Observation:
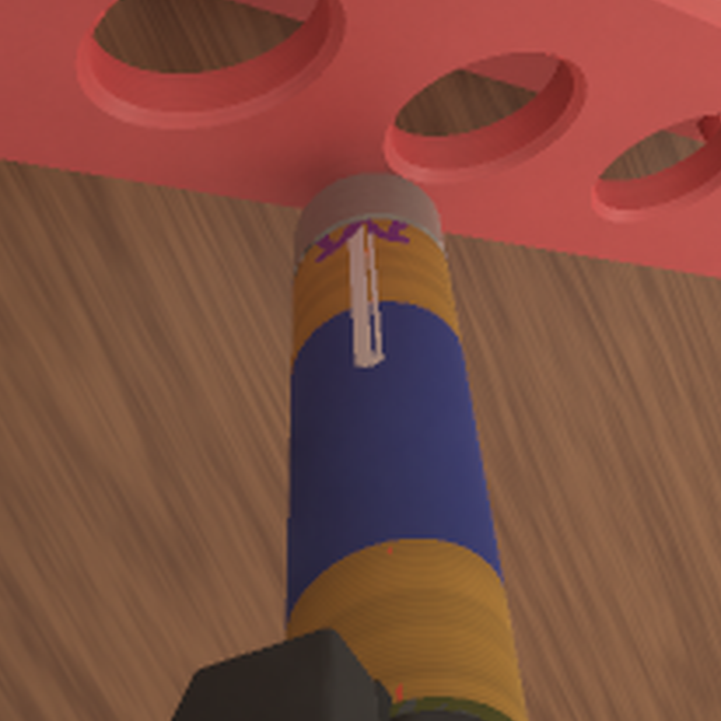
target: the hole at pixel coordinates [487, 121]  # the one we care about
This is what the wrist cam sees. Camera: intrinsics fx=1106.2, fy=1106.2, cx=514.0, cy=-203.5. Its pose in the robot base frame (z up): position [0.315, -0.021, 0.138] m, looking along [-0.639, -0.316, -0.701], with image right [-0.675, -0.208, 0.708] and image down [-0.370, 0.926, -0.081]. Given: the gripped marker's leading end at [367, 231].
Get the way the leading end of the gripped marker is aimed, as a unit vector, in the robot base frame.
[-0.39, -0.51, -0.77]

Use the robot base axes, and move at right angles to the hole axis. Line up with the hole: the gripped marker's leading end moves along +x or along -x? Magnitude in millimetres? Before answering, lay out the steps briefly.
Move right ≈ 16.9 mm, along [-0.64, -0.52, 0.57]
Move to the far side ≈ -5.0 mm, along [-0.77, 0.43, -0.47]
x: 16.9 × -0.64 + -5.0 × -0.77 = -7.0 mm
So: -x, 7.0 mm

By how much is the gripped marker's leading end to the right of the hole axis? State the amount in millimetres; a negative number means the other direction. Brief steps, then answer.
Leading end at [367, 231], hole at [487, 121]
Gap along the axis ≈ 5.2 mm
Pushed straight in, it lands at [357, 191]
Its miss has a component of 145.1 px left
Scale that way ≈ 8.57 px/mm
Offset = 145.1 / 8.57 = 16.9 mm
So: -16.9

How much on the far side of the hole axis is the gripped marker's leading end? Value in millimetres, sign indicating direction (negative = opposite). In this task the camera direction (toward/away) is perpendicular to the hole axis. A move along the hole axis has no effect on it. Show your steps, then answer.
Leading end at [367, 231], hole at [487, 121]
Gap along the axis ≈ 5.2 mm
Pushed straight in, it lands at [357, 191]
Its miss has a component of 22.1 px to the far side
Scale that way ≈ 4.38 px/mm
Offset = 22.1 / 4.38 = 5.0 mm
So: +5.0

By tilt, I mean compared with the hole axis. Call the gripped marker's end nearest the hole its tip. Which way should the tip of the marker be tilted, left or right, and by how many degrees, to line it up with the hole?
Left, 4 degrees

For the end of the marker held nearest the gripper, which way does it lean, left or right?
left

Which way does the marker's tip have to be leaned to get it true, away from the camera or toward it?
Toward

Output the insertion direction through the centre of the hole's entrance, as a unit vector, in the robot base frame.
[0.00, -0.74, -0.67]

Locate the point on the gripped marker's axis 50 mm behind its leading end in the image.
[401, 670]

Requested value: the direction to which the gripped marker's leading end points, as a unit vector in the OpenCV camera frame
[-0.18, -0.27, 0.95]

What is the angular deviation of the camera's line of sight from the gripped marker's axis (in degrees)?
37°

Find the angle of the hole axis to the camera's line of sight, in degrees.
60°
